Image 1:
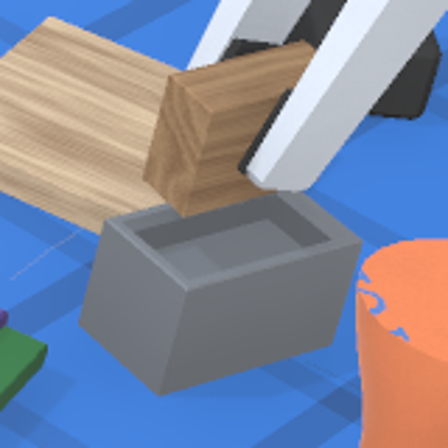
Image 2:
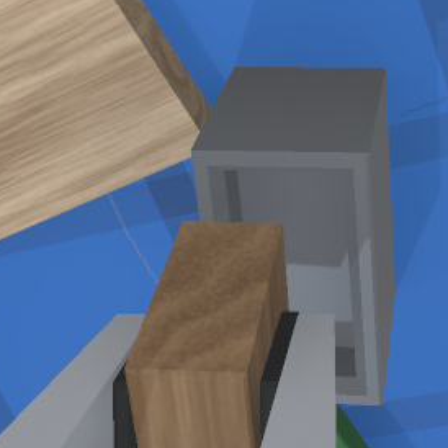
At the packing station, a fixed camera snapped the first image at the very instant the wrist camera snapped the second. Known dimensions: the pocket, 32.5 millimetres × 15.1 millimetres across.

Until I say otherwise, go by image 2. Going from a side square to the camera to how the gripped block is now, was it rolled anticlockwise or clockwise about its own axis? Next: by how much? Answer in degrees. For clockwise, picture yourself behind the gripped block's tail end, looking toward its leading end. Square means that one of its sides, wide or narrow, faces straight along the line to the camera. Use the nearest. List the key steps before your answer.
Across its leading end, its midline runs from (195, 316) to (290, 319)
Square to the camera, that would run from (195, 306) to (289, 329)
So it's rolled about 16° anticlockwise
=> 16 deg anticlockwise

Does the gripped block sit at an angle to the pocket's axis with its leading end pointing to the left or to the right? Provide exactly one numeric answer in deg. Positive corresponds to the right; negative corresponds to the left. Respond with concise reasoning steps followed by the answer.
Leading end at (242, 317)
10 mm back along its center line: (225, 383)
If it were straight, that would be at (222, 381)
The difference has a component of 3.9 px to the right
At about 8.88 px/mm, that's 3.9 / 8.88 = 0.4 mm
Its tail end leans asin(0.4 / 10) = 2° that way, so its leading end points to the left
=> -2

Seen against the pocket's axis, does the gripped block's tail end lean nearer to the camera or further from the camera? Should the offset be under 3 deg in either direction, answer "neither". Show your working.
If it were straight, the gripped block would be seen about 44° from end-on
It's seen about 45° from end-on
Its tail end leans 45 - 44 = 1° further from the camera, so its leading end points nearer to the camera
=> neither

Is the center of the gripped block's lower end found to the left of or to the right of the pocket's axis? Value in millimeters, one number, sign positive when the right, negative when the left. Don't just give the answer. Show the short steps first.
Leading end at (242, 317), pocket at (290, 285)
Gap along the axis ≈ 6.8 mm
Pushed straight in, it lands at (254, 280)
Its miss has a component of 35.6 px to the left
Scale that way ≈ 7.72 px/mm
Offset = 35.6 / 7.72 = 4.6 mm
=> -4.6

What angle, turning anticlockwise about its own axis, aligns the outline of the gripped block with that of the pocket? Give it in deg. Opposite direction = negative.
1
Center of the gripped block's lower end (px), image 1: (229, 180)
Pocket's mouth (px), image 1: (234, 228)
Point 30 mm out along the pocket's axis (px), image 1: (275, 82)
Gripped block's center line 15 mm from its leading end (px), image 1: (249, 110)
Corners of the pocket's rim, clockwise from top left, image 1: (134, 224), (277, 186), (334, 232), (190, 272)
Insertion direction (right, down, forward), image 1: [-0.11, 0.83, 0.55]
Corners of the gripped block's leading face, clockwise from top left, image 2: (183, 219), (283, 221), (296, 407), (206, 404)
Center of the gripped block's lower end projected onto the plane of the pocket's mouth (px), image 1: (220, 213)

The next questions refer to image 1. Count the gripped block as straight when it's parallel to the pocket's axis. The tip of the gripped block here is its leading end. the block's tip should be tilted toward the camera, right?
yes

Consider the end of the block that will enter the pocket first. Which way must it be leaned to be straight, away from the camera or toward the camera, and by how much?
Toward the camera, 3°
